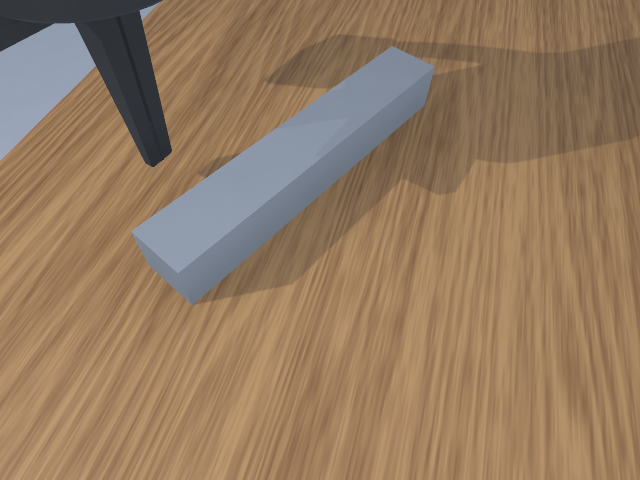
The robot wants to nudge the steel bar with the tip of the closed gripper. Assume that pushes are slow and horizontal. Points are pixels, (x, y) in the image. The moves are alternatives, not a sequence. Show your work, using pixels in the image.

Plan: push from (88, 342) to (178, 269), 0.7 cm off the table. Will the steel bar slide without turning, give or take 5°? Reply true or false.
Center of mass: (307, 155)
The line of the push goes through the center of mass.
That leaves almost no lever to turn it.
Answer: true

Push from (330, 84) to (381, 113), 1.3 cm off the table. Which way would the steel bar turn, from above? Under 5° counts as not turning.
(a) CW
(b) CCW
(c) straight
Center of mass: (307, 155)
Looking along the push, its line passes 5.8 cm left of the center of mass.
Pushing on the left turns it clockwise.
Answer: a

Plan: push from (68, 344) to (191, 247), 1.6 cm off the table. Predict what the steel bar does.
Center of mass: (307, 155)
Looking along the push, its line passes 0.2 cm right of the center of mass.
That leaves almost no lever to turn it.
Answer: It slides along with almost no turn.

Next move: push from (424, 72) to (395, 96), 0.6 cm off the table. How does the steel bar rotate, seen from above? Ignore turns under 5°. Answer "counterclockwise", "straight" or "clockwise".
Center of mass: (307, 155)
Looking along the push, its line passes 0.1 cm left of the center of mass.
That leaves almost no lever to turn it.
Answer: straight

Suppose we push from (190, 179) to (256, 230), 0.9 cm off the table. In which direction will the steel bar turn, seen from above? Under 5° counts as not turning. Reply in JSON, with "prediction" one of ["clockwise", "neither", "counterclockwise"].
Center of mass: (307, 155)
Looking along the push, its line passes 5.2 cm right of the center of mass.
Pushing on the right turns it counterclockwise.
Answer: {"prediction": "counterclockwise"}
